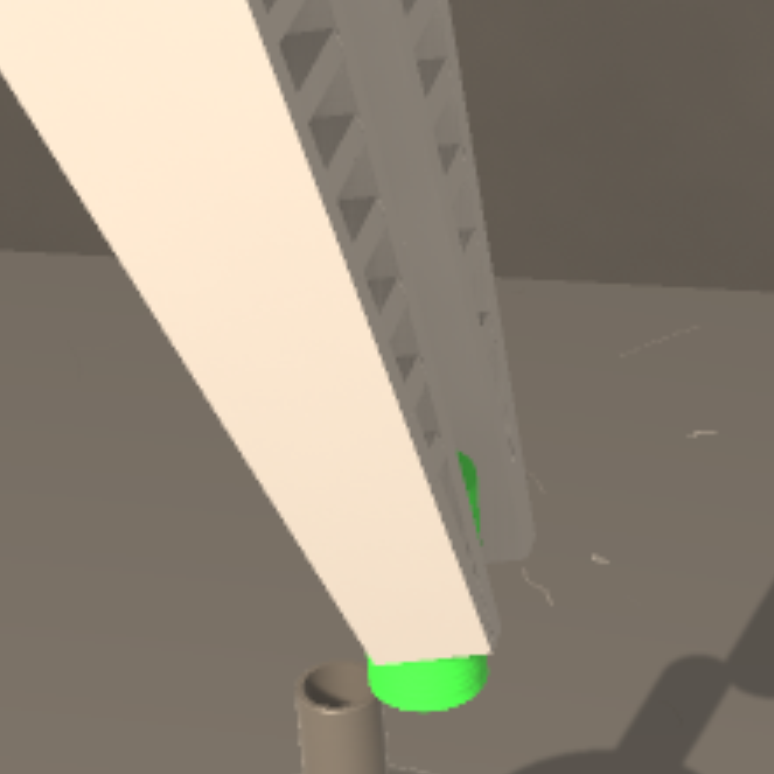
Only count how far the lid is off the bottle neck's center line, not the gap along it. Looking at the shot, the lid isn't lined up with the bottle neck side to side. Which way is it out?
Right

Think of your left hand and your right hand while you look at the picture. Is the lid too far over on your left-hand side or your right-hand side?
It's too far over on the right-hand side.
